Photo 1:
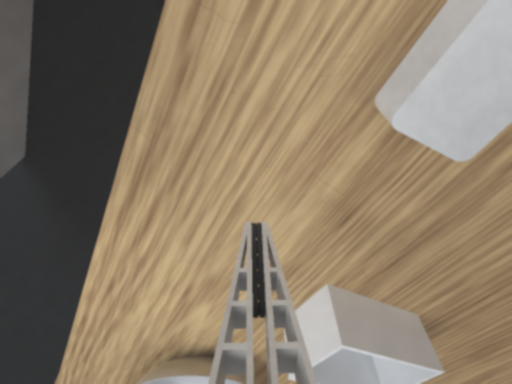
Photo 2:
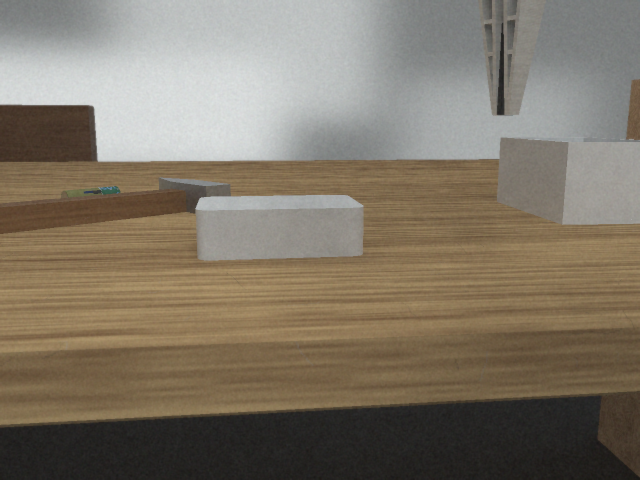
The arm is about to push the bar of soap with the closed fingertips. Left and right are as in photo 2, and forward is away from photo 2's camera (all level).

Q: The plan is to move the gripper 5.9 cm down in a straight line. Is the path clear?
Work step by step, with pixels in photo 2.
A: Path of the gripper's tip: (505, 115) to (498, 238)
Height above the table: 7.7 cm to 1.8 cm
Nothing is in the way.
Answer: Yes
